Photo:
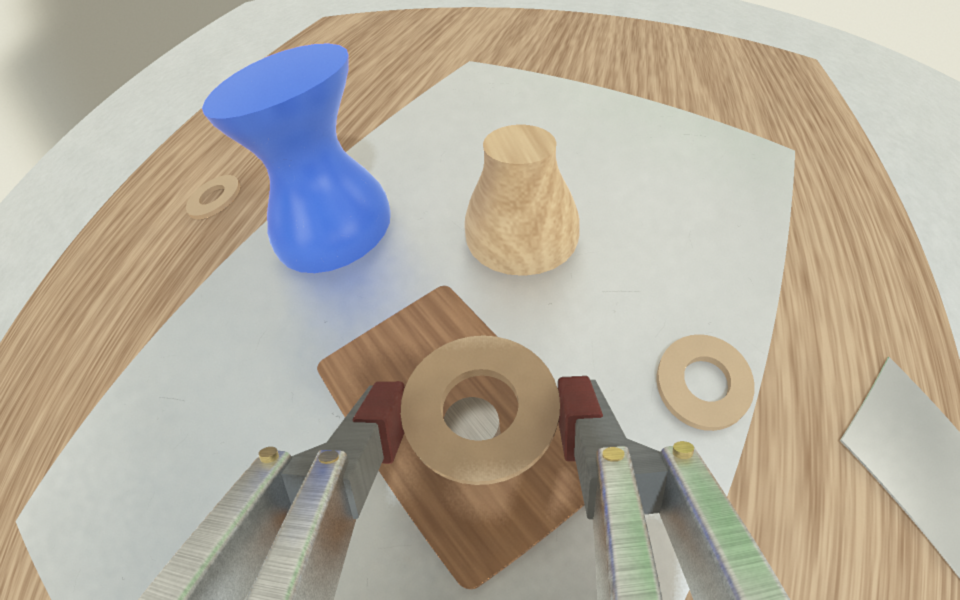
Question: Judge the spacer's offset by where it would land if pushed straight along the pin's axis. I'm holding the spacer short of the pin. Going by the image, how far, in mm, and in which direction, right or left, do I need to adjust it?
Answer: 3.5 mm, left
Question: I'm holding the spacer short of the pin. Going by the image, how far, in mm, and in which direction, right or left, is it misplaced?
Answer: 3.5 mm, right
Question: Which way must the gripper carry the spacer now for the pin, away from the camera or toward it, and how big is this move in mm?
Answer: Away from the camera, 0.8 mm.
